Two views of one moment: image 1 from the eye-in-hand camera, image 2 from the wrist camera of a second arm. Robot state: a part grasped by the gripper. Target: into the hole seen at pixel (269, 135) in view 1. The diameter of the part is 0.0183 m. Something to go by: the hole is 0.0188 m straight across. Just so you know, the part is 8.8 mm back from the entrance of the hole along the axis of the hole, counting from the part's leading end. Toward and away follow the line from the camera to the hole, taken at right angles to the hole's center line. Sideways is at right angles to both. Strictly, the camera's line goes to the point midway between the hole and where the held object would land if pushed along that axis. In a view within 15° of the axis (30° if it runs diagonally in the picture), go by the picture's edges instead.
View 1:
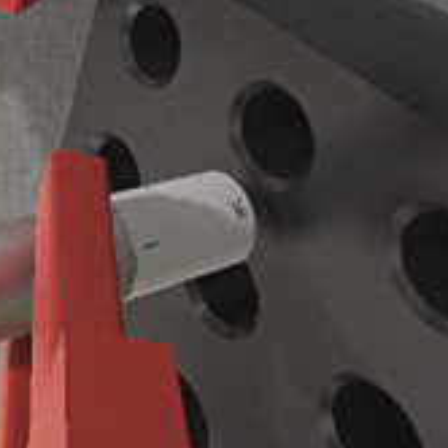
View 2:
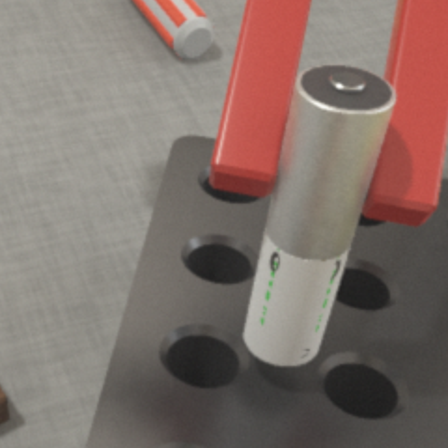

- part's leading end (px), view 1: [222, 216]
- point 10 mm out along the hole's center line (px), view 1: [237, 143]
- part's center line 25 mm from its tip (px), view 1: [132, 241]
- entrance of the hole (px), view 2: [204, 355]
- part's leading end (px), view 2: [281, 339]
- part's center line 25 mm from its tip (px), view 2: [301, 259]
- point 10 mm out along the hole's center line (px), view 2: [210, 326]
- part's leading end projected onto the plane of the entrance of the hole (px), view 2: [273, 364]
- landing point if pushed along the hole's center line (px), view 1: [250, 206]
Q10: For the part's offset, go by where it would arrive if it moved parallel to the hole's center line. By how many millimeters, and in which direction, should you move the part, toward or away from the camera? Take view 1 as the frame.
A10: 12 mm toward the camera
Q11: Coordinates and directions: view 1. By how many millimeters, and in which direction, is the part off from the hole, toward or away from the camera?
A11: 12 mm away from the camera
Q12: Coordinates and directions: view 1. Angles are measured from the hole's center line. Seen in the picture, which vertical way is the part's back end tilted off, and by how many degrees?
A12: Up, 2°
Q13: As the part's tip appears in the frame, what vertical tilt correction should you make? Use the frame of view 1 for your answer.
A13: Tip tilted up
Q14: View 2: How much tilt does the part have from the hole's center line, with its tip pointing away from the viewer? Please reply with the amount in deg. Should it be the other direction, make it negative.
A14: 1
